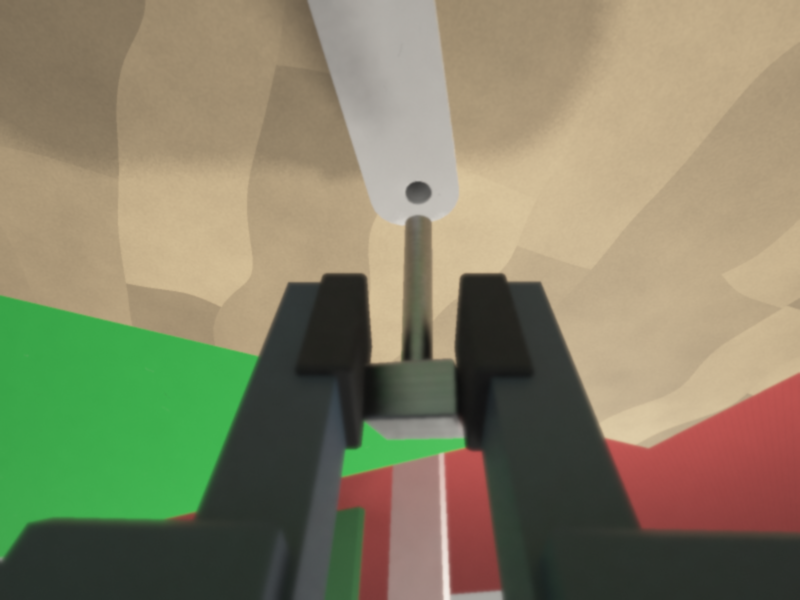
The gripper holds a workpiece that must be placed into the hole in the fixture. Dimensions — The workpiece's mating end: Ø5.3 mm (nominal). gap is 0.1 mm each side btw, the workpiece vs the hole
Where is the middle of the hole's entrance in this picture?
(418, 192)
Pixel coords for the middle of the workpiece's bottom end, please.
(418, 222)
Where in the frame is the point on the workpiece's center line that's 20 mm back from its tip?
(417, 313)
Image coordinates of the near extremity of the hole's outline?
(418, 181)
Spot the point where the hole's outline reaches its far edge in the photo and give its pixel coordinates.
(418, 203)
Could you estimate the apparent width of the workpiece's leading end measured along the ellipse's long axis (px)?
27 px
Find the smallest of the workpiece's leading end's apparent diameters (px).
17 px
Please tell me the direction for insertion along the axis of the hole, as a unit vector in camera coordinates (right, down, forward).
[0.03, -0.74, 0.67]
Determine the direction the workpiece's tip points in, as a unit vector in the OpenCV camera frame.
[0.03, -0.88, 0.48]
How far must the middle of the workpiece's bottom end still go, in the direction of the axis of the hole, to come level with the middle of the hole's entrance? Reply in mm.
11.3 mm
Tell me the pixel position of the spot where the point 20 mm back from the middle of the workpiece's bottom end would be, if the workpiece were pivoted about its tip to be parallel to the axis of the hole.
(418, 298)
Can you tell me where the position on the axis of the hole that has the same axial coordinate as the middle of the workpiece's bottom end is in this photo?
(418, 225)
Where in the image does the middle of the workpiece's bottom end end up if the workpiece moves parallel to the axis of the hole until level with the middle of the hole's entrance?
(418, 189)
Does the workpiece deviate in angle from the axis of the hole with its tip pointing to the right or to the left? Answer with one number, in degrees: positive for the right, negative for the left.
1
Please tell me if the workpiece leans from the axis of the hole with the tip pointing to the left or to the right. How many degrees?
Right, 1 degree
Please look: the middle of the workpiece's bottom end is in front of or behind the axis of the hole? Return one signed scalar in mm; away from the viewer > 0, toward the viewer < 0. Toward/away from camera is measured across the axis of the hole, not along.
-0.7
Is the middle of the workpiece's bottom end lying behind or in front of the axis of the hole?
In front
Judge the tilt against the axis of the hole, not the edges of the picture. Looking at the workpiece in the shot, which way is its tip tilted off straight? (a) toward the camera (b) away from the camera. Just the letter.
a
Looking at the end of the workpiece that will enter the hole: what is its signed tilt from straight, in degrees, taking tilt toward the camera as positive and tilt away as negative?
13°
